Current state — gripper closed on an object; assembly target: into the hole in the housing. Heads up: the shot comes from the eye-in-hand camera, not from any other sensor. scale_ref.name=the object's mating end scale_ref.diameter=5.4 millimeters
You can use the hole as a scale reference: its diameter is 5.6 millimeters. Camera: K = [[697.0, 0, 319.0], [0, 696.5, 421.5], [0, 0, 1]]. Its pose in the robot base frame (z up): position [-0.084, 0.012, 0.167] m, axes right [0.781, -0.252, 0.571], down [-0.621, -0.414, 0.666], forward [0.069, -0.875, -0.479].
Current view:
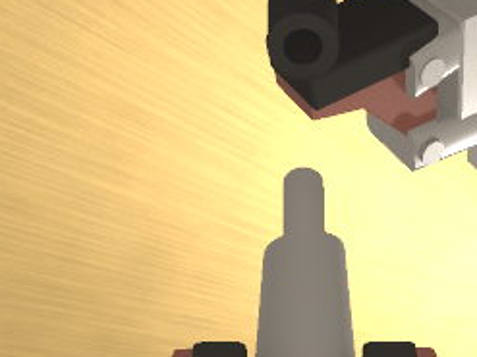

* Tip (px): [303, 181]
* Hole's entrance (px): [302, 47]
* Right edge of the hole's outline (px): [322, 47]
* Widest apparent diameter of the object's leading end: 41 px
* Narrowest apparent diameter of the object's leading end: 30 px
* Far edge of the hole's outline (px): [303, 65]
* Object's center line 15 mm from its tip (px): [304, 272]
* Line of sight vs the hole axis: 36°
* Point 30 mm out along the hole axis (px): [304, 210]
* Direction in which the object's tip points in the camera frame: [-0.01, -0.90, 0.43]
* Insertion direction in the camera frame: [-0.01, -0.90, 0.43]
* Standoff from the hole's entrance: 21.6 mm
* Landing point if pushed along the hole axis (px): [302, 70]
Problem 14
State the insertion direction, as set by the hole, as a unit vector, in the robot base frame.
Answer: [0.58, 0.00, -0.82]
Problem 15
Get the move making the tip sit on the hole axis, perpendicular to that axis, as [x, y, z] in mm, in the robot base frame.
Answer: [0.8, 3.5, 0.6]
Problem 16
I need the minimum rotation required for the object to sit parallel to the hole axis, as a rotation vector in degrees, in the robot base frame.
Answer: [0, 0, 0]
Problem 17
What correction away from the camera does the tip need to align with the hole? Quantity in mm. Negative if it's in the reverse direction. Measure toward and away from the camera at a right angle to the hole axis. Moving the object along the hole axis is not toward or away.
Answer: -3.7
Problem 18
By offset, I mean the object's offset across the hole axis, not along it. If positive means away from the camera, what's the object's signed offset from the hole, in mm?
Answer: +3.7 mm
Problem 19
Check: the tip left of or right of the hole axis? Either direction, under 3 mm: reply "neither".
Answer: neither
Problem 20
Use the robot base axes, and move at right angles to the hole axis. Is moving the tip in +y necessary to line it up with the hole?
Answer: Yes
